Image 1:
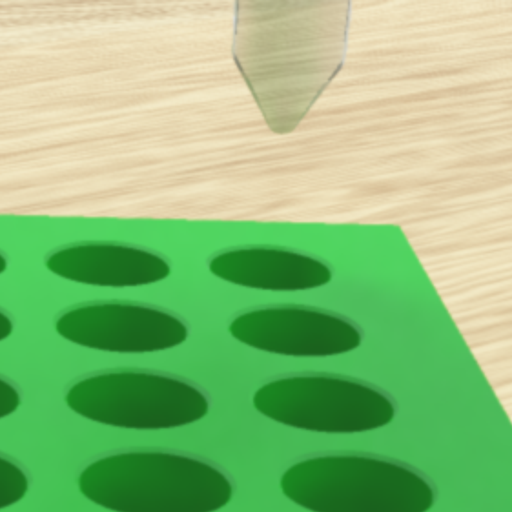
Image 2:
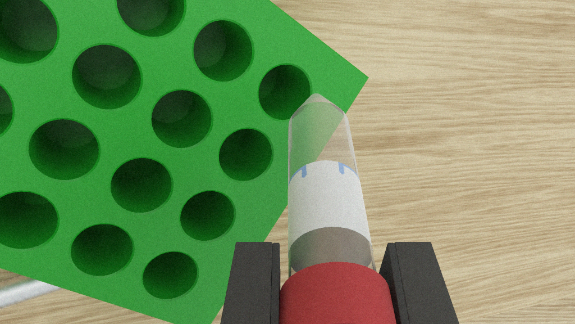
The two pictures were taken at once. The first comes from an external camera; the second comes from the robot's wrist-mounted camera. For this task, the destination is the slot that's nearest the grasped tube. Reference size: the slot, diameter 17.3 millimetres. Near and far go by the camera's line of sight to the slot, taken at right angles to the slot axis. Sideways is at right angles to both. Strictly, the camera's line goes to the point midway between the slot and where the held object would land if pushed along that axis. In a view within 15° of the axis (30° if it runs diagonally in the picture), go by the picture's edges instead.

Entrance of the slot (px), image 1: (270, 266)
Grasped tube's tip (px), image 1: (281, 124)
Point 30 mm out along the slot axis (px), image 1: (291, 57)
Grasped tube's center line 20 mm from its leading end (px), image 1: (292, 14)
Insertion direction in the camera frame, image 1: [-0.05, 0.88, 0.47]
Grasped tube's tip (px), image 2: (315, 99)
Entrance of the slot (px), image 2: (285, 93)
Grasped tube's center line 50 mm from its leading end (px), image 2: (328, 238)
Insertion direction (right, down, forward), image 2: [-0.36, -0.31, 0.88]
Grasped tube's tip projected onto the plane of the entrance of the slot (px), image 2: (289, 87)
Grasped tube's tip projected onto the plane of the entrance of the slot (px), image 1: (268, 261)
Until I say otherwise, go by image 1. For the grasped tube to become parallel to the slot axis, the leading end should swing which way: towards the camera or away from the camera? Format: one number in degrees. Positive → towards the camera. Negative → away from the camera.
28
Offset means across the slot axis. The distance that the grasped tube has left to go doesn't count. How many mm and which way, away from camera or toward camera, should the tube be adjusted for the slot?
2.1 mm toward the camera.
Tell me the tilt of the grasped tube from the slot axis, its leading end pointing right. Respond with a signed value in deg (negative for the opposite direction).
0
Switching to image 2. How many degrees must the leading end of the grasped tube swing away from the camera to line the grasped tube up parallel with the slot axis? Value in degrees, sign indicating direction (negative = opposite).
-10
